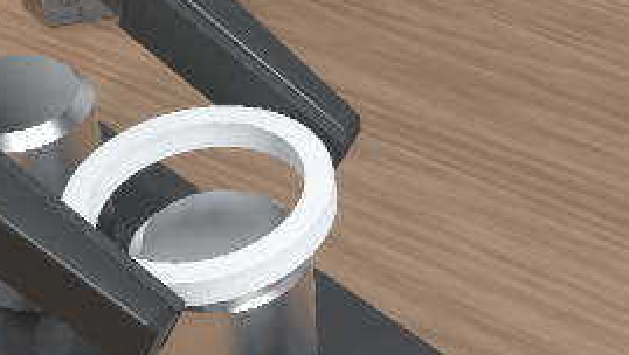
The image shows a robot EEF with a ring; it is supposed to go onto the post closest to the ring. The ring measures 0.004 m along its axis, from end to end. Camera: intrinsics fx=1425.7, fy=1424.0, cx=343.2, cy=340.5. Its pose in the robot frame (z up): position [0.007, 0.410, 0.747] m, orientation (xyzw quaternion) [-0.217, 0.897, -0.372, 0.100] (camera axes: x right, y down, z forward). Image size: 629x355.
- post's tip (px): (219, 239)
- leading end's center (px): (202, 213)
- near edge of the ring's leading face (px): (211, 305)
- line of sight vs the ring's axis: 51°
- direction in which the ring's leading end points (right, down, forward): [0.12, 0.70, 0.70]
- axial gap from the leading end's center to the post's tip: 2.9 mm
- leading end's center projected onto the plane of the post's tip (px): (204, 230)

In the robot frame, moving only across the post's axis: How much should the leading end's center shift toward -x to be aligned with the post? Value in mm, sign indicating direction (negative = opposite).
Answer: 2.8

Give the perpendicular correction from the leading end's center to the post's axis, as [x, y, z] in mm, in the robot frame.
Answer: [-2.8, 0.7, 0.0]

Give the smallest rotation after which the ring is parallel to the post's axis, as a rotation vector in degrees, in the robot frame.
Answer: [3, -5, 0]

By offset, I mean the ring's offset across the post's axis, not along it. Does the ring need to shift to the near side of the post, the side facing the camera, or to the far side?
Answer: near

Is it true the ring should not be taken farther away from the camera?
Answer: Yes

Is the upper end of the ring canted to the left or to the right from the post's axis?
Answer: left

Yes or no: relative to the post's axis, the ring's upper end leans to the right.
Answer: no

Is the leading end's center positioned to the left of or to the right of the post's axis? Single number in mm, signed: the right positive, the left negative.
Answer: -1.9
